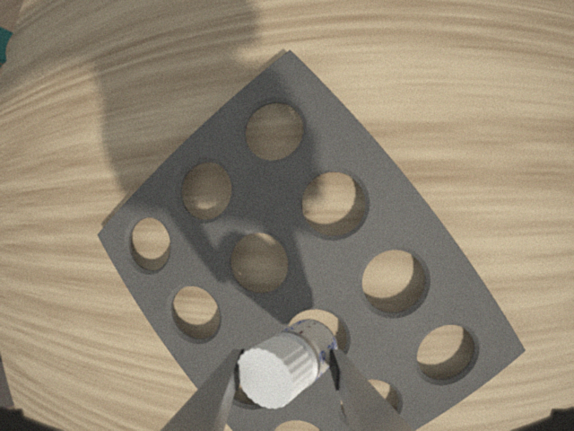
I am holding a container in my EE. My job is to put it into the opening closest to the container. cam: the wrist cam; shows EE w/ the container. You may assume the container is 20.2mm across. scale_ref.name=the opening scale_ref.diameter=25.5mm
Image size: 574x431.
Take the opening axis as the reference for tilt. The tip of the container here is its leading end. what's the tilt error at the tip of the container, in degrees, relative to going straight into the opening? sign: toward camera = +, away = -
+5.8°

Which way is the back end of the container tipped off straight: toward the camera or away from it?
The back end is tipped away from the camera.

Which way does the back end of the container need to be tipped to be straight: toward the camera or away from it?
The back end needs to be tipped toward the camera.

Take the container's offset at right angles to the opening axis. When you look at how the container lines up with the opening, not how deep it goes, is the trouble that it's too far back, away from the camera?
No

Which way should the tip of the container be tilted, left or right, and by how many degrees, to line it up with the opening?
Left, 16.3 degrees

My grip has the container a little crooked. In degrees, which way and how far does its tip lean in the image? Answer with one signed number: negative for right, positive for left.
-16.3°

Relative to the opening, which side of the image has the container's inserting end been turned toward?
Right
